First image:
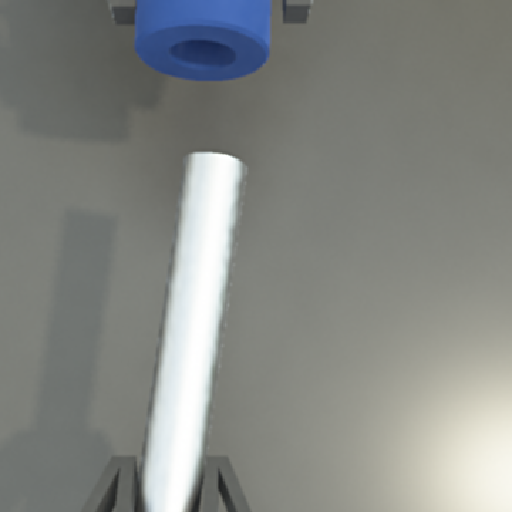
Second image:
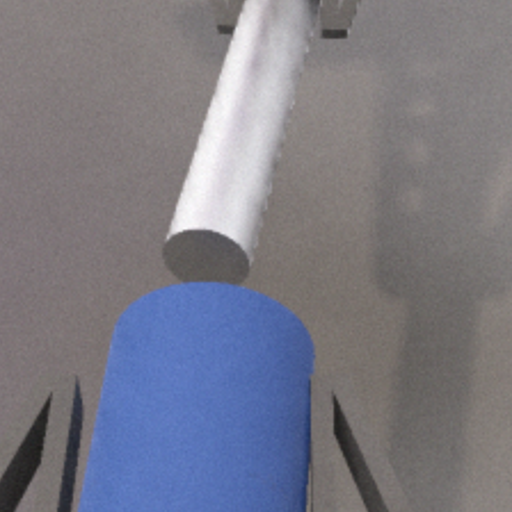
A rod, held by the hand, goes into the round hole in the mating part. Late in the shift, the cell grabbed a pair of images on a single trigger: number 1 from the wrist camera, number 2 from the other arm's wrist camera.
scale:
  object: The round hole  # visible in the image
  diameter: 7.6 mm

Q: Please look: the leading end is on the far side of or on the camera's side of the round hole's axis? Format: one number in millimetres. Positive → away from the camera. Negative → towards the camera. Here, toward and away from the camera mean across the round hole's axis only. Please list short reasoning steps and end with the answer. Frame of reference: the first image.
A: The first image: leading end at (215, 164), round hole at (202, 55)
The second image: leading end at (206, 260), round hole at (213, 347)
Let g be the gap along the axis, d the offset away from the first image's camera, and s the offset to the right in the first image
s ≈ 1.8 mm
In the first image it looks 11.4 mm out along the axis: 0.91 g + 0.41 d = 11.4
In the second image it looks 7.0 mm out along the axis: 0.76 g - 0.64 d - 0.08 s = 7.0
Solving: g = 11.4 mm, d = 2.4 mm
Answer: 2.4

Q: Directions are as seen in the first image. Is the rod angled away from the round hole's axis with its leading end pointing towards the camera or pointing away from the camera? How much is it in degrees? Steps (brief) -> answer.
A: If it were straight, the rod would be seen about 73° from end-on
It's seen about 72° from end-on
Its tail end leans 73 - 72 = 1° towards the camera, so its leading end points away from the camera
Answer: 1 degree away

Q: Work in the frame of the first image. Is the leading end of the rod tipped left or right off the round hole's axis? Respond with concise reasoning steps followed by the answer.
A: Leading end at (215, 164)
30 mm back along its center line: (178, 425)
If it were straight, that would be at (208, 428)
The difference has a component of 30.0 px left
At about 8.94 px/mm, that's 30.0 / 8.94 = 3.4 mm
Its tail end leans asin(3.4 / 30) = 7° that way, so its leading end points right
Answer: Right
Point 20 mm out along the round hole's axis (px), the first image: (197, 233)
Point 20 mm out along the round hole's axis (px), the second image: (236, 169)
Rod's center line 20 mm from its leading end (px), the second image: (251, 106)
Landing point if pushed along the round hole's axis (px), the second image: (191, 367)
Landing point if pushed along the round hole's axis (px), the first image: (218, 65)

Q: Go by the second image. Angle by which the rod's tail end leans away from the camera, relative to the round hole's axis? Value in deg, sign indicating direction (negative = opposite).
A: -1
